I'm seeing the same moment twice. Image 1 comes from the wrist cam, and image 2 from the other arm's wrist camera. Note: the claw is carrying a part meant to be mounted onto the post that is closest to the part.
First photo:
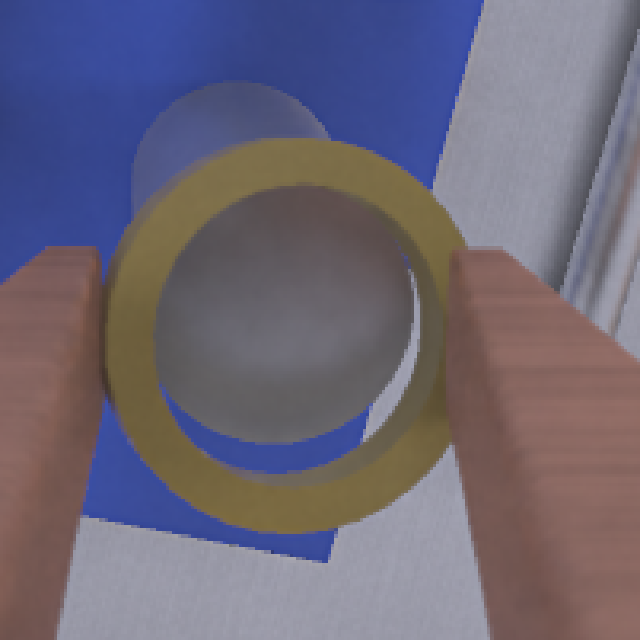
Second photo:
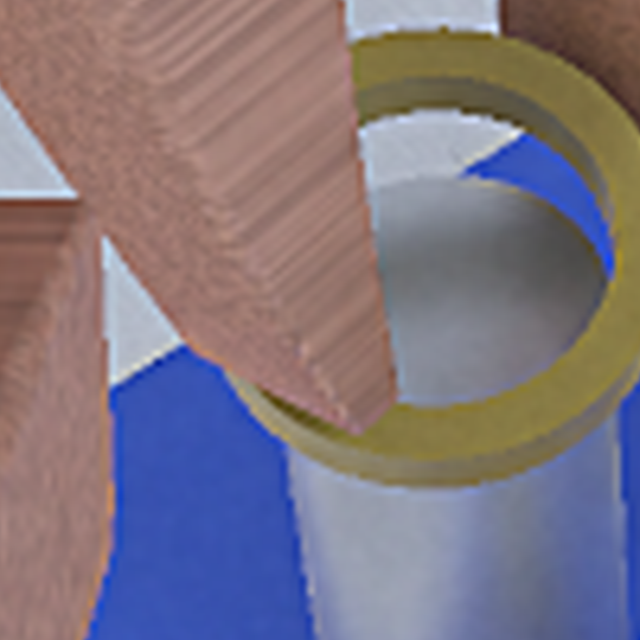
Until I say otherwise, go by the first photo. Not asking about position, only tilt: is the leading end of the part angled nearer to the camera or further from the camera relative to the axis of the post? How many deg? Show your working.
Leading end at (284, 327)
10 mm back along its center line: (319, 343)
If it were straight, that would be at (299, 371)
The difference has a component of 17.7 px nearer to the camera
At about 12.95 px/mm, that's 17.7 / 12.95 = 1.4 mm
Its back end leans asin(1.4 / 10) = 8° that way, so its leading end points further from the camera
=> 8° further

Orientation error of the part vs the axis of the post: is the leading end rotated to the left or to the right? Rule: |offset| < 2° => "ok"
Left

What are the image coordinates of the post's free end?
(278, 313)

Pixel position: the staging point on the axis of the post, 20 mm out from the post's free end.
(309, 403)

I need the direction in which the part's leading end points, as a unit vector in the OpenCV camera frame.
[-0.27, 0.02, 0.96]

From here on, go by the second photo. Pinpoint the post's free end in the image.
(438, 307)

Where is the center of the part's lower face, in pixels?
(435, 270)

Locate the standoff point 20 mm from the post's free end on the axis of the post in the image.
(416, 102)

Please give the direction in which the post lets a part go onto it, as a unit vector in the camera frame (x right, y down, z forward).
[0.02, 0.71, 0.70]

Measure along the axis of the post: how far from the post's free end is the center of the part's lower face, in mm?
3.8 mm

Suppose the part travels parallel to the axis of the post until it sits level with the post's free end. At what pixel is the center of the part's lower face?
(439, 307)

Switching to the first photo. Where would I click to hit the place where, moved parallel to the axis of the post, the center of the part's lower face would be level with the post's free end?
(279, 312)

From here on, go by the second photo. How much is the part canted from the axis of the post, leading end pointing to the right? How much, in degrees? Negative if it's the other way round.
-2

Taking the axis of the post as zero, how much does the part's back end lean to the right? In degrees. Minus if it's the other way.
2
